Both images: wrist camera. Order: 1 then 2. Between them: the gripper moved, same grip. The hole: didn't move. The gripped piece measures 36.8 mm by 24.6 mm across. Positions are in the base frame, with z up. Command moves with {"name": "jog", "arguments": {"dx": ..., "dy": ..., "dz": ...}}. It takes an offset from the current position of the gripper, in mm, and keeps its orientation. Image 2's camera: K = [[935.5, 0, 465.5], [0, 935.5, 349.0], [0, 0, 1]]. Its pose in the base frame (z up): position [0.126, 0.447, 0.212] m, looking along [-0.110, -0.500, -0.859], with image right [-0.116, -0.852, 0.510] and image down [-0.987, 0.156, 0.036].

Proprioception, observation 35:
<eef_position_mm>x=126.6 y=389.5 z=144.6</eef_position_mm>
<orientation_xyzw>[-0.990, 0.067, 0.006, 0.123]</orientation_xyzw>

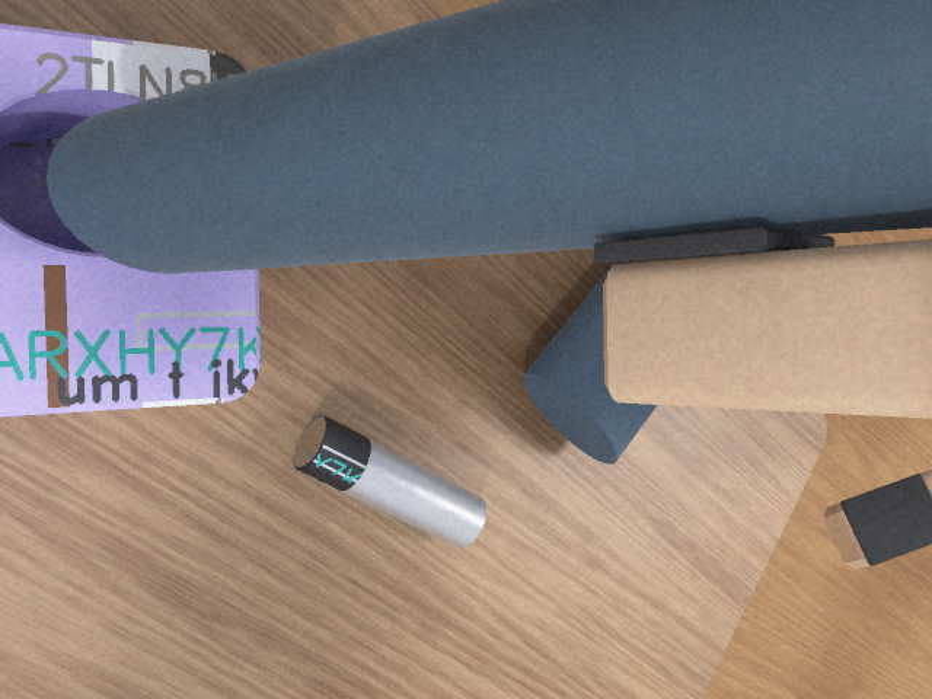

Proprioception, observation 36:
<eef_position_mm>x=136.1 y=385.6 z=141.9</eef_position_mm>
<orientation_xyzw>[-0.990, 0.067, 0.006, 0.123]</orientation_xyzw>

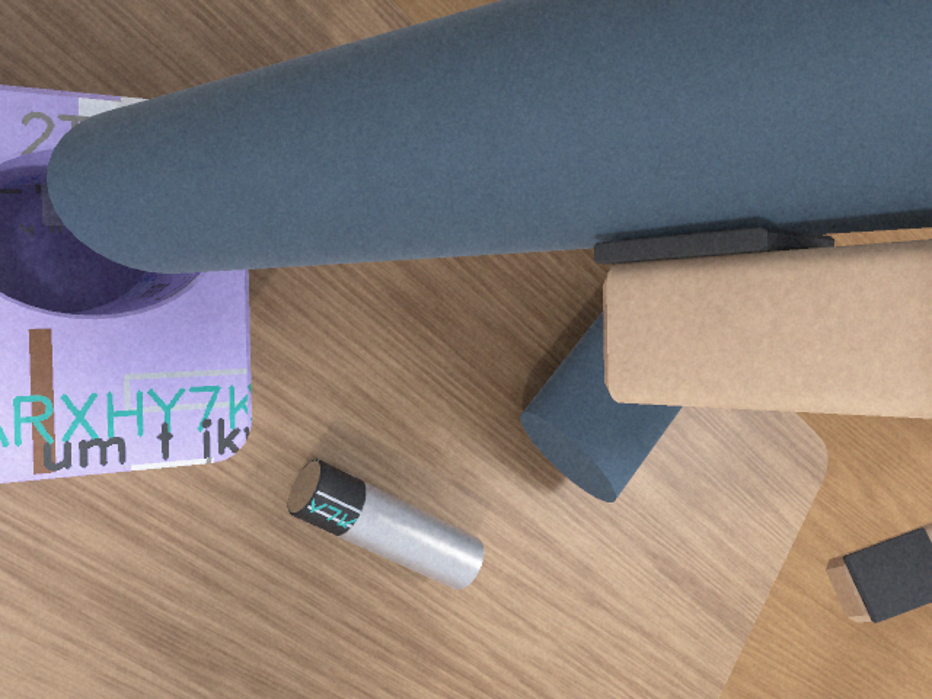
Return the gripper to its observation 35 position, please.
{"name": "jog", "arguments": {"dx": -9.5, "dy": 3.9, "dz": 2.7}}
